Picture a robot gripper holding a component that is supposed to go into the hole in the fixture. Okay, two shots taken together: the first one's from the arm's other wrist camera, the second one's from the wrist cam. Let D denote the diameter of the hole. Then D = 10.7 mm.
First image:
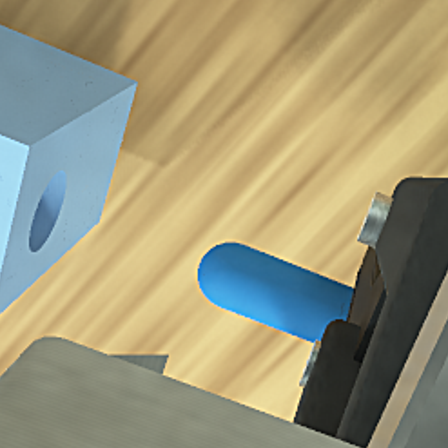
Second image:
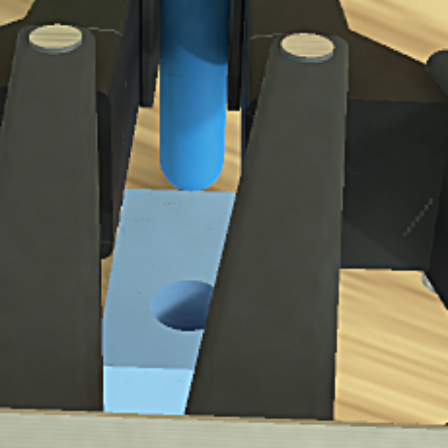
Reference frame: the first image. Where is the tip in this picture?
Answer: (200, 263)
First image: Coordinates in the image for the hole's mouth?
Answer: (48, 211)
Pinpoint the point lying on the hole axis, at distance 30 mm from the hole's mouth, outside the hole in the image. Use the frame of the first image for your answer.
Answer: (278, 301)
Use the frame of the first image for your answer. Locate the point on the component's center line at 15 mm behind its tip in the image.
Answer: (310, 306)
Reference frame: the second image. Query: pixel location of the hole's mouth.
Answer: (188, 304)
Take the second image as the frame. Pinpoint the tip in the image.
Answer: (191, 185)
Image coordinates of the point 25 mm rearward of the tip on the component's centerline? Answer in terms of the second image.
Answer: (194, 19)
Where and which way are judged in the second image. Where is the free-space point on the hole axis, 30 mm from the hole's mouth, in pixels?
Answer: (192, 124)
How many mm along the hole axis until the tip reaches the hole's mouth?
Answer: 19.1 mm
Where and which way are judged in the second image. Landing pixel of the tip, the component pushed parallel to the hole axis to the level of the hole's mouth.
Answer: (188, 295)
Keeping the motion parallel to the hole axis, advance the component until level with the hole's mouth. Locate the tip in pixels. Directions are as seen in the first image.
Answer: (54, 206)
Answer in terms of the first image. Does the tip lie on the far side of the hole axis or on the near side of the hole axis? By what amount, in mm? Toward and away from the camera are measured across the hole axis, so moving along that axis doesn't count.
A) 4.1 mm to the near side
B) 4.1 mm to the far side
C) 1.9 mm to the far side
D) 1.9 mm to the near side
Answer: C
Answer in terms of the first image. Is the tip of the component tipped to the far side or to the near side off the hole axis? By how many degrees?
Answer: 0°
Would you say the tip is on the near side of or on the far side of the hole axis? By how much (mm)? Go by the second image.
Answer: Far side, 2.1 mm
